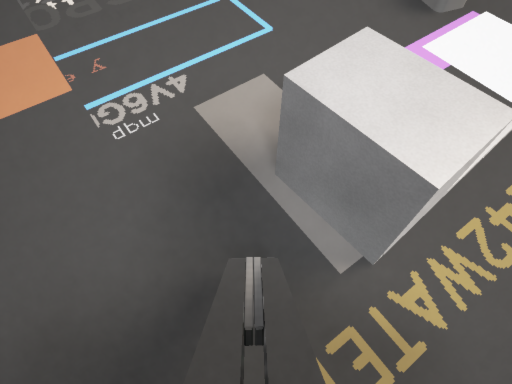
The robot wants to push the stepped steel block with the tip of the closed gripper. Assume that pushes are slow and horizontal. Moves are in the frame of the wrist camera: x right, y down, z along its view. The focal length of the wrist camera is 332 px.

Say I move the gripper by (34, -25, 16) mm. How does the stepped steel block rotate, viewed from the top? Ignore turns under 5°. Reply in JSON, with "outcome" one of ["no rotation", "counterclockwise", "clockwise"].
{"outcome": "no rotation"}
